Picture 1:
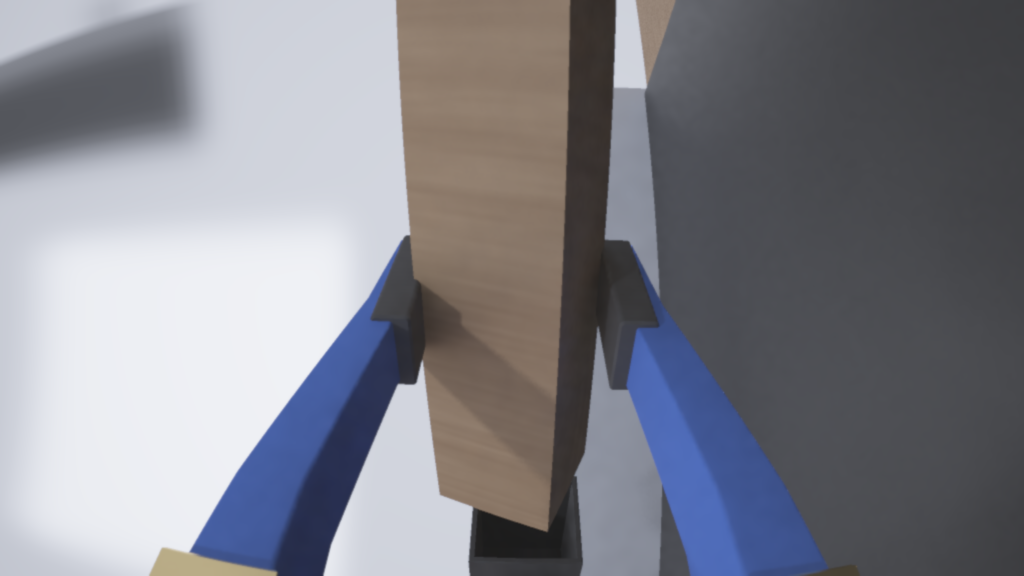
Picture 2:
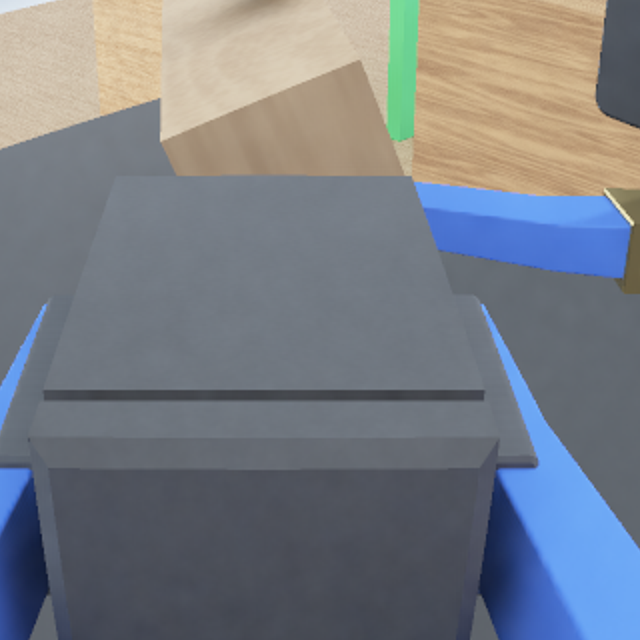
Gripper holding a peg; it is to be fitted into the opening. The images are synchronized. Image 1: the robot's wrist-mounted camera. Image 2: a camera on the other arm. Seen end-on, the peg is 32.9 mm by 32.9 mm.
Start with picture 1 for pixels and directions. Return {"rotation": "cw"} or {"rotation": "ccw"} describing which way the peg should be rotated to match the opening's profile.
{"rotation": "ccw"}
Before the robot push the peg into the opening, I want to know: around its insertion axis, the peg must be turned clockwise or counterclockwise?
Counterclockwise
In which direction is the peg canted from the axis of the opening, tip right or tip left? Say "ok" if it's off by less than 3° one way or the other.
ok
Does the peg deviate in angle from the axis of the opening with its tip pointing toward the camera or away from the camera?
Toward
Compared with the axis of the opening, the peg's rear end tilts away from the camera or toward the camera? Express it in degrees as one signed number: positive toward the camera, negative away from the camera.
-4.6
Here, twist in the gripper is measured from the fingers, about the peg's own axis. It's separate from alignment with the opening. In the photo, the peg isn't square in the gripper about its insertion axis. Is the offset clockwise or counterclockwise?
Clockwise
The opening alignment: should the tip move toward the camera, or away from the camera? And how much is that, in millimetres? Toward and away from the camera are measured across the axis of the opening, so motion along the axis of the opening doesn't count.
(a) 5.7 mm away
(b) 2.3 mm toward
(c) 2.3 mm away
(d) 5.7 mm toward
a
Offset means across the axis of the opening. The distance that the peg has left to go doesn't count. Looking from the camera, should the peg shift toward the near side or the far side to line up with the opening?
Far side
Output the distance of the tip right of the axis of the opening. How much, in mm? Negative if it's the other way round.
-4.2
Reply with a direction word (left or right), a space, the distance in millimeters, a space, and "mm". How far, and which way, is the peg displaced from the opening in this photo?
left 4.2 mm
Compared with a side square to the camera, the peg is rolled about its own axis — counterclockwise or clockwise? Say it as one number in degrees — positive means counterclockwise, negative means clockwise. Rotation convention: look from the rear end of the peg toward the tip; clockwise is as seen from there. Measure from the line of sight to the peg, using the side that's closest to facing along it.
-23.1
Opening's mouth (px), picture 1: (526, 516)
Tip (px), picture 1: (515, 474)
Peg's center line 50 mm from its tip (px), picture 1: (515, 334)
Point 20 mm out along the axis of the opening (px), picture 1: (528, 483)
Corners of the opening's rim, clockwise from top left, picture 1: (479, 477), (572, 479), (577, 558), (474, 556)
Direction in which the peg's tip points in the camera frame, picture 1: [0.00, 0.88, 0.47]
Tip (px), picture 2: (299, 191)
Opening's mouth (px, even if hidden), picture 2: (264, 306)
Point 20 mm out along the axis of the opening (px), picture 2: (264, 246)
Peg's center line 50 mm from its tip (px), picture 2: (271, 97)
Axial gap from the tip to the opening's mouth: 31.7 mm
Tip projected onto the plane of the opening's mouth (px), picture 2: (306, 277)
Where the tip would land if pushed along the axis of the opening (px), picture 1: (513, 529)
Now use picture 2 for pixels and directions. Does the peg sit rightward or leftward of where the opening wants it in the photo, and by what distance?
Rightward, 5.7 mm
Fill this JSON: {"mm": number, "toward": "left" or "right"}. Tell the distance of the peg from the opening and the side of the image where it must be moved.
{"mm": 5.7, "toward": "left"}
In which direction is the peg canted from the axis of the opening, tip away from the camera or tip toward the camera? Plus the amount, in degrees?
Away, 1.5°
